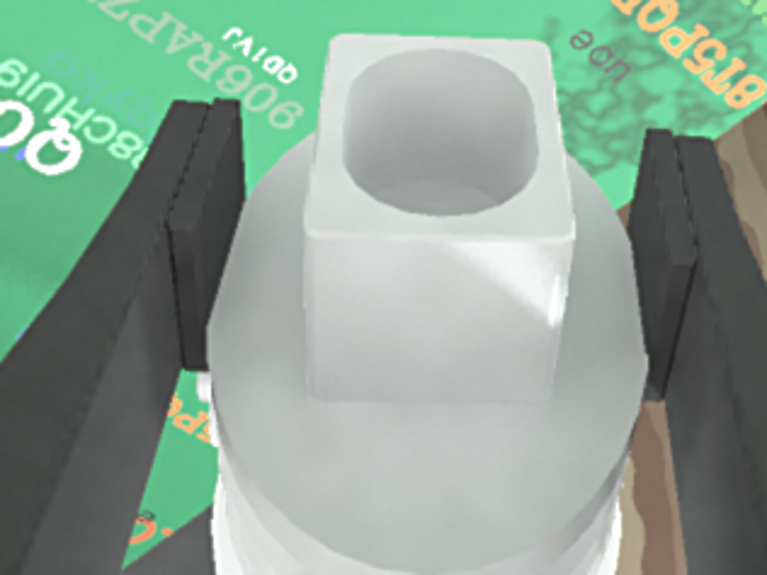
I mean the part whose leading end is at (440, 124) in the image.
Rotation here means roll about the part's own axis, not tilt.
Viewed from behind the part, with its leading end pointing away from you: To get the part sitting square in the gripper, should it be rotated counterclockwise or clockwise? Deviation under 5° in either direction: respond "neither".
neither
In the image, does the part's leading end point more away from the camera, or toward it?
Toward
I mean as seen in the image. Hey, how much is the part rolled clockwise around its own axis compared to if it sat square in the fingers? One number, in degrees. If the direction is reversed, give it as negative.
-3
